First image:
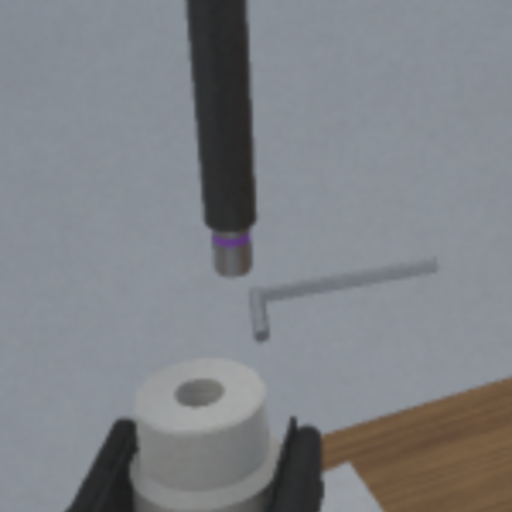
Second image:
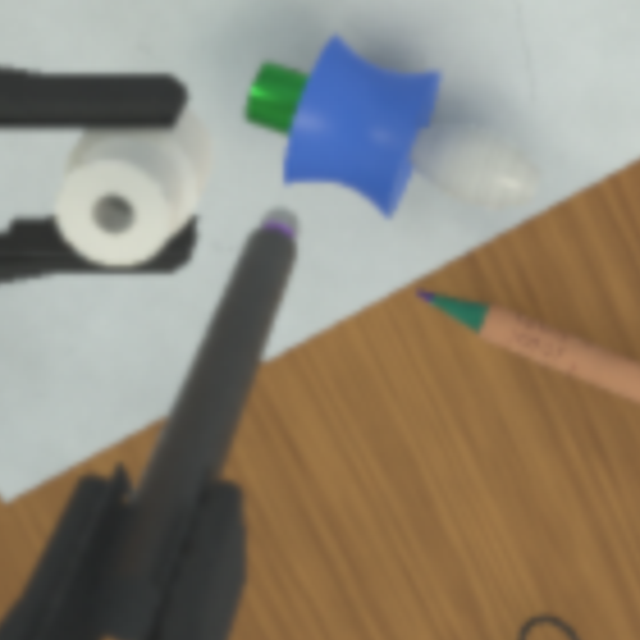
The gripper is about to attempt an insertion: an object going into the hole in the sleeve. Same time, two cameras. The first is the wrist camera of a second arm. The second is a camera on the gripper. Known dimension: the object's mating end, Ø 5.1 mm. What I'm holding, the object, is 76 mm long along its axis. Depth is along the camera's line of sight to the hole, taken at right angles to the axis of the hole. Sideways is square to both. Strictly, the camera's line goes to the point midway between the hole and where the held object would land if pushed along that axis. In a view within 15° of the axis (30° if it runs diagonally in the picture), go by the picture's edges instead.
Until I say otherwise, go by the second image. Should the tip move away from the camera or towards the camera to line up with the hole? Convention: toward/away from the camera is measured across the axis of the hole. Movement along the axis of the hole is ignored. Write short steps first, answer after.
The second image: tip at (281, 223), hole at (113, 214)
The first image: tip at (233, 268), hole at (199, 392)
Let g be the gap along the axis, d the offset away from the second image's camera, and s the offset to the right in the second image
s ≈ 19.9 mm
In the second image it looks -9.1 mm out along the axis: 0.46 g + 0.88 d - 0.09 s = -9.1
In the first image it looks 15.5 mm out along the axis: 0.82 g - 0.39 d + 0.41 s = 15.5
Solving: g = 4.0 mm, d = -10.4 mm
Final answer: away
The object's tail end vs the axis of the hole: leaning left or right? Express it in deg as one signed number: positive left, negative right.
+1
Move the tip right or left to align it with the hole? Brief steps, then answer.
Tip at (281, 223), hole at (113, 214)
Gap along the axis ≈ 3.9 mm
Pushed straight in, it lands at (285, 211)
Its miss has a component of 154.8 px right
Scale that way ≈ 7.78 px/mm
Offset = 154.8 / 7.78 = 19.9 mm
Final answer: left
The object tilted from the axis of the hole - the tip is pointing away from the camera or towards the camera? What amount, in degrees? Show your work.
If it were straight, the object would be seen about 26° from end-on
It's seen about 28° from end-on
Its tail end leans 28 - 26 = 2° away from the camera, so its tip points towards the camera
Final answer: 2 degrees towards
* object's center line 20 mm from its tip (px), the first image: (224, 130)
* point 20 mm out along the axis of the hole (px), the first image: (182, 241)
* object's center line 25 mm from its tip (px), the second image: (243, 319)
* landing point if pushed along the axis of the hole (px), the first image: (235, 294)
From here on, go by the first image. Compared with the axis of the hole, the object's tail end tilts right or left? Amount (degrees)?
1 degree right
